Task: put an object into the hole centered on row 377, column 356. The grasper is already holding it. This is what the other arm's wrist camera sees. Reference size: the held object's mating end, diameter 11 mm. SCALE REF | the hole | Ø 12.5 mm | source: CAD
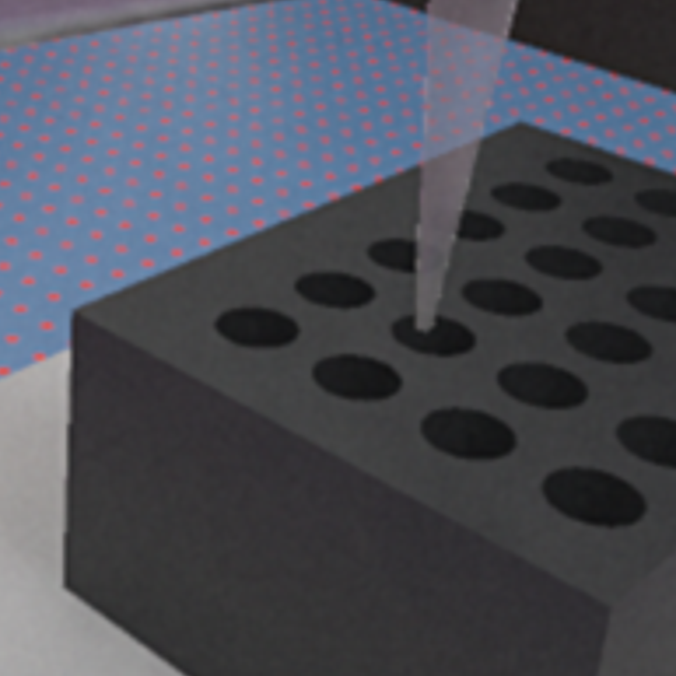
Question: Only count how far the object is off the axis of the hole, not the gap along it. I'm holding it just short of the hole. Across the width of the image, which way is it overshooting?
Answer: To the right.
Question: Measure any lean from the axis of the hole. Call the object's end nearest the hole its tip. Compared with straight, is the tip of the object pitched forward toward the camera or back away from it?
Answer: The tip is pitched forward toward the camera.
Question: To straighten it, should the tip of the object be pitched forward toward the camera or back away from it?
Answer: The tip should be pitched back away from the camera.
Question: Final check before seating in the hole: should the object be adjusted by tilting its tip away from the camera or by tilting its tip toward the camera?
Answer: It should be adjusted by tilting its tip 3° away from the camera.
